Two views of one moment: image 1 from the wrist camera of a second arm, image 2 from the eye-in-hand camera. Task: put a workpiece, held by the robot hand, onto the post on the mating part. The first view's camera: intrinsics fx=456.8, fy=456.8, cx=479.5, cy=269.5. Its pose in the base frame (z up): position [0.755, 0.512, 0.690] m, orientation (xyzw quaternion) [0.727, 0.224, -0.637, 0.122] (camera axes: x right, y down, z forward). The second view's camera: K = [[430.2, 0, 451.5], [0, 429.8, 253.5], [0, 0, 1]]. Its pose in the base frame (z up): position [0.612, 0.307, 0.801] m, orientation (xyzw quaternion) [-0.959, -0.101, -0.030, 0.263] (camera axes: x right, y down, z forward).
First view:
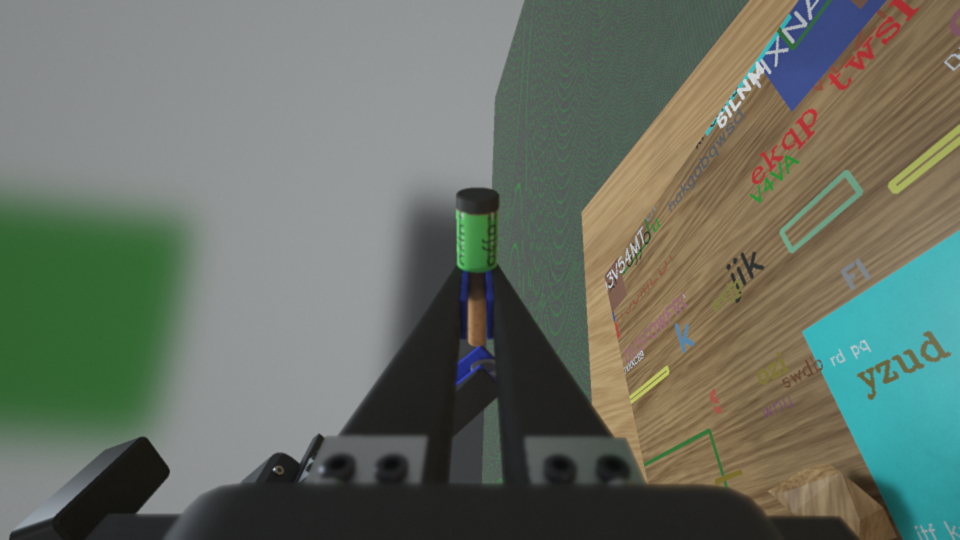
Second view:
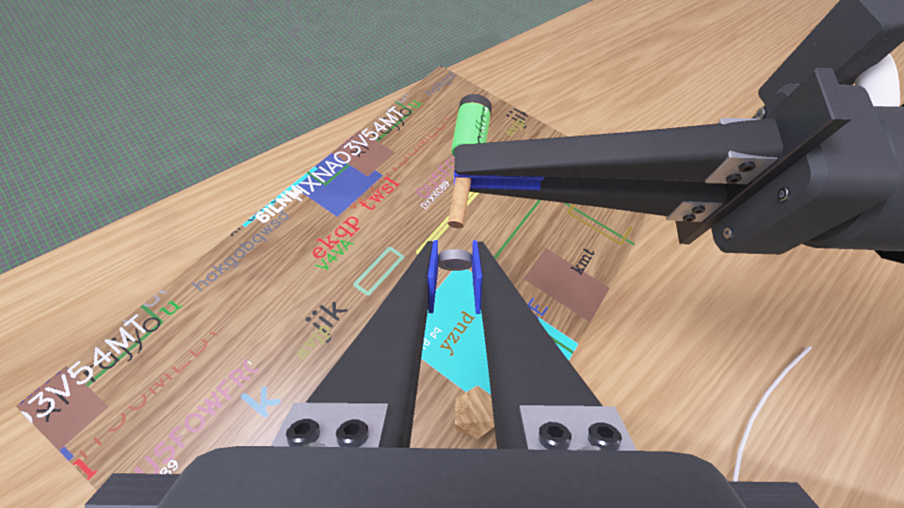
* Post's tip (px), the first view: (476, 341)
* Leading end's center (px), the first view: (487, 367)
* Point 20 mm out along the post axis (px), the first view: (476, 381)
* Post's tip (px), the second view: (455, 224)
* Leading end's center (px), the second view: (455, 255)
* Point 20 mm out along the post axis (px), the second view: (447, 271)
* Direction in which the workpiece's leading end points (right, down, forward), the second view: [0.01, -0.93, 0.38]
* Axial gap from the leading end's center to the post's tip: 11 mm
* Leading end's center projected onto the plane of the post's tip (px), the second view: (459, 230)
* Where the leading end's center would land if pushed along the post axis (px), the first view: (488, 343)

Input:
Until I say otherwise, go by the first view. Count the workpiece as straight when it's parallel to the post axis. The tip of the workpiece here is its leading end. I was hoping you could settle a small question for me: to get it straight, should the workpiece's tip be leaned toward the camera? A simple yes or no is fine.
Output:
Yes

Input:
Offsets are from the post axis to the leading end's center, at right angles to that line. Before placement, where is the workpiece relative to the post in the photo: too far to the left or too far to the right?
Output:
It's too far to the right.

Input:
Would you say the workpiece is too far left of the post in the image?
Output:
No

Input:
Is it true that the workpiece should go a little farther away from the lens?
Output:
Yes

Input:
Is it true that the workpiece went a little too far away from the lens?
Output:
No
